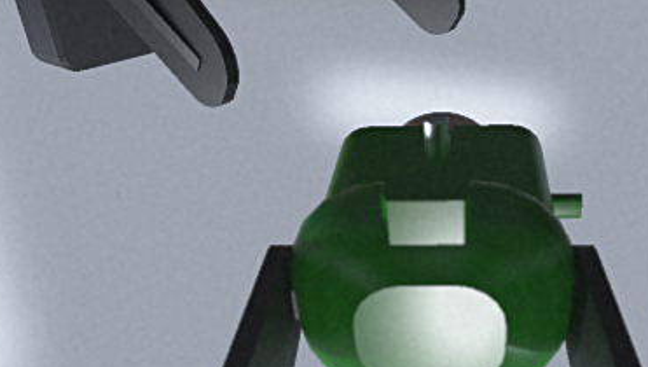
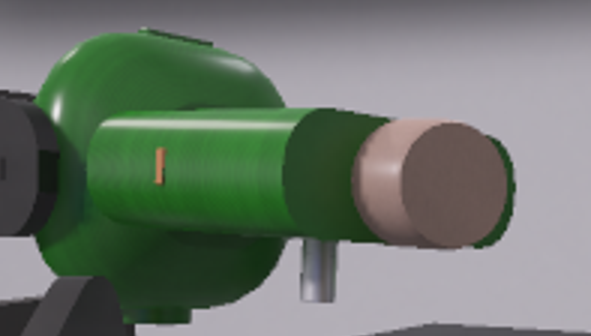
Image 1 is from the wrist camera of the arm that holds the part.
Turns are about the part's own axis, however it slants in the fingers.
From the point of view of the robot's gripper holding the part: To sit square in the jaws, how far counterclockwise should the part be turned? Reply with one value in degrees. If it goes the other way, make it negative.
-2
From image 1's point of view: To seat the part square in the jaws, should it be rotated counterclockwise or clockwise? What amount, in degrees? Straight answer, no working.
Clockwise, 2°
